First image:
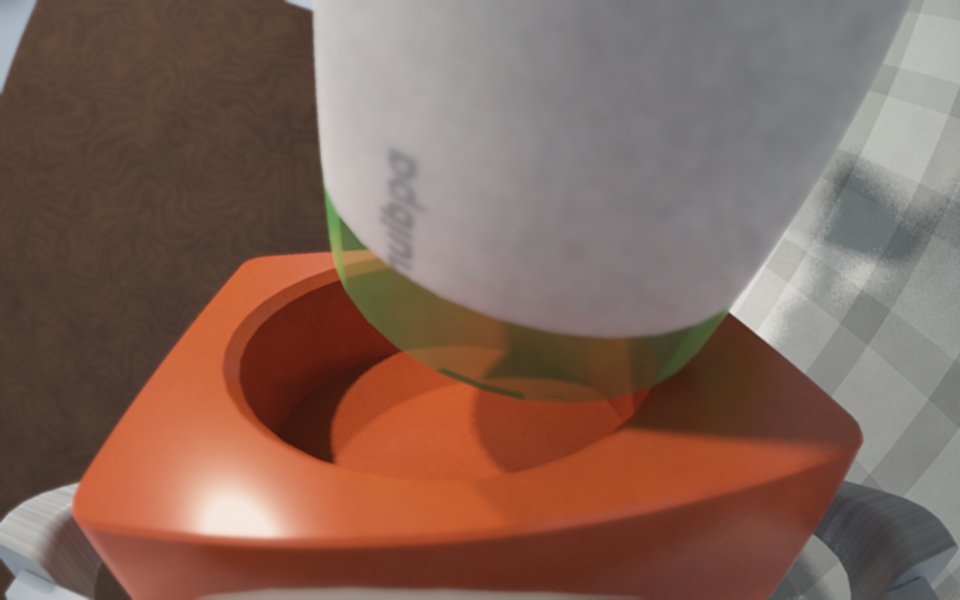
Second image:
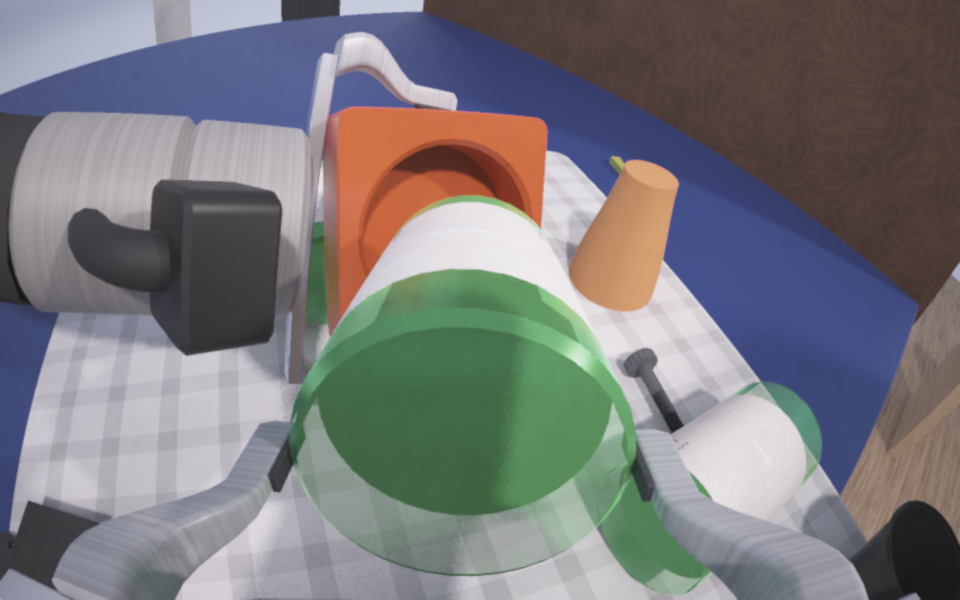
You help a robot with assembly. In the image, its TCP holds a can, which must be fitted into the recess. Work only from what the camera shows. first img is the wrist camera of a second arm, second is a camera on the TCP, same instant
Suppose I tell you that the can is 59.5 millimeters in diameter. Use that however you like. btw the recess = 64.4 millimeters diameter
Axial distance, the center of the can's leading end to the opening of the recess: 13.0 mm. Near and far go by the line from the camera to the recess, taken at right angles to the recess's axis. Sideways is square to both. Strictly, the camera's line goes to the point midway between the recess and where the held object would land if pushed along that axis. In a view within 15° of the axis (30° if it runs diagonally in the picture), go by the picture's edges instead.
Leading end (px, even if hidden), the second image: (470, 280)
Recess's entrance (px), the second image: (452, 234)
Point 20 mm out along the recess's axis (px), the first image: (442, 192)
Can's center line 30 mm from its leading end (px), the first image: (583, 45)
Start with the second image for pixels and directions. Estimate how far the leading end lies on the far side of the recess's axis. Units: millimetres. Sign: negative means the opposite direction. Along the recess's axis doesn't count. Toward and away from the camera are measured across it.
+7.9
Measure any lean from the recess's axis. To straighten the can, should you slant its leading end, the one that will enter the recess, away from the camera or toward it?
toward
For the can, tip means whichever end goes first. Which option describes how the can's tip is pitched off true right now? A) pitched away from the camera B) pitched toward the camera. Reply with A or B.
A
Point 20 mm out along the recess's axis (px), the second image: (476, 245)
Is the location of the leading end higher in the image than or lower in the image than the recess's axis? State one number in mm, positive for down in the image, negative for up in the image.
+11.2
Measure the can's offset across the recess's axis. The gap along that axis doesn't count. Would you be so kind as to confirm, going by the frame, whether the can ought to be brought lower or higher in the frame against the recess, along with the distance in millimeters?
Higher, 11.2 mm
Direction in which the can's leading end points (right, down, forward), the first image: [-0.13, 0.64, 0.75]
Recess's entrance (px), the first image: (445, 320)
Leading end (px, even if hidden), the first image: (532, 233)
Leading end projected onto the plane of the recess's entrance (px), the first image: (529, 311)
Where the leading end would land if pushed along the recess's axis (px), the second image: (454, 271)
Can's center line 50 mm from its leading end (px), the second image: (466, 348)
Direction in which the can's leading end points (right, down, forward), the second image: [0.00, -0.37, 0.93]
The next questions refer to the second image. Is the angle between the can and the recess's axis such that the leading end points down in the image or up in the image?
Up
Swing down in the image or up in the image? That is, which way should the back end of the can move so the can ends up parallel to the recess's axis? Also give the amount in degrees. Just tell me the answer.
Up, 16°
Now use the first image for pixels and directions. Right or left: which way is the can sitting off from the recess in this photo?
right
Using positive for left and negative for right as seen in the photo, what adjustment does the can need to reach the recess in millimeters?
+13.2 mm
